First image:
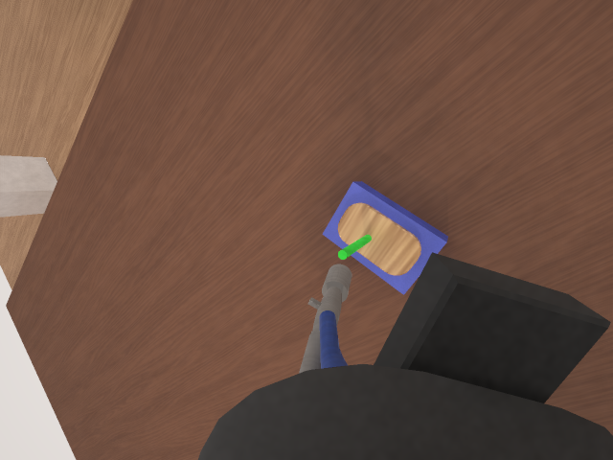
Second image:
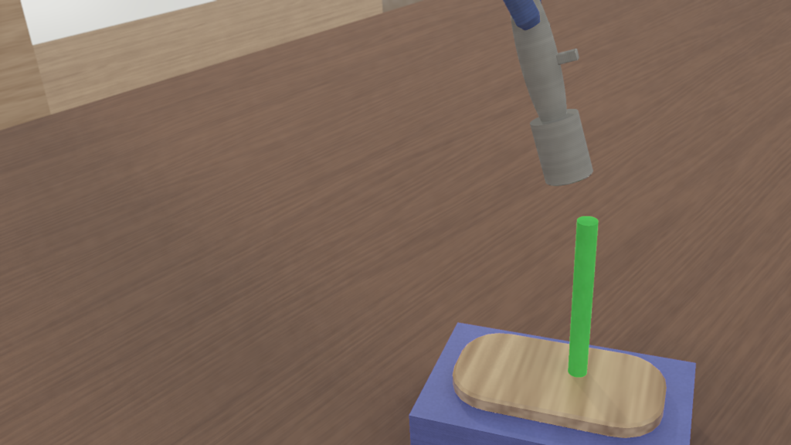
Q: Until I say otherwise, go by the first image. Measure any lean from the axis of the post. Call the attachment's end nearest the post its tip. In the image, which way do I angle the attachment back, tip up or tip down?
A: Tip down
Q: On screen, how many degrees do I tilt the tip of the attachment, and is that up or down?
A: 12°, down
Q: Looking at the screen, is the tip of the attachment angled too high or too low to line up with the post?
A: Too high
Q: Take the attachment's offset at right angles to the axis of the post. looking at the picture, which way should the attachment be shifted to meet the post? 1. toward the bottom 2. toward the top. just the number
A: 2
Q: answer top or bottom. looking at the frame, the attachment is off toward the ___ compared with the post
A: bottom
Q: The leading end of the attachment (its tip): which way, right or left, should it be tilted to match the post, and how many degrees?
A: Right, 13°
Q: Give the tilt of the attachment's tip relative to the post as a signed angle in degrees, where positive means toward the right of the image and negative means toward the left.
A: -13°
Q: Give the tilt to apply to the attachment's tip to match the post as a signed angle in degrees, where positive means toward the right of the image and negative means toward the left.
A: +13°
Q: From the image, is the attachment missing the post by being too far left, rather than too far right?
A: No
